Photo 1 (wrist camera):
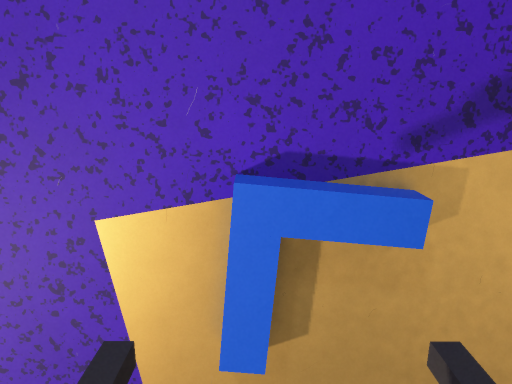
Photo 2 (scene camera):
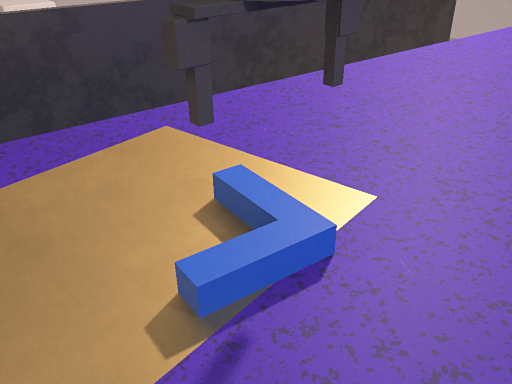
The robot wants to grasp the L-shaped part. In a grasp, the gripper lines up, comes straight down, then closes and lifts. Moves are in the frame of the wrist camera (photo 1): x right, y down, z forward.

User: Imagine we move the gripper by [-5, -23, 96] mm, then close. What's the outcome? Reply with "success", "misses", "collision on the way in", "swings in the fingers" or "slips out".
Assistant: success
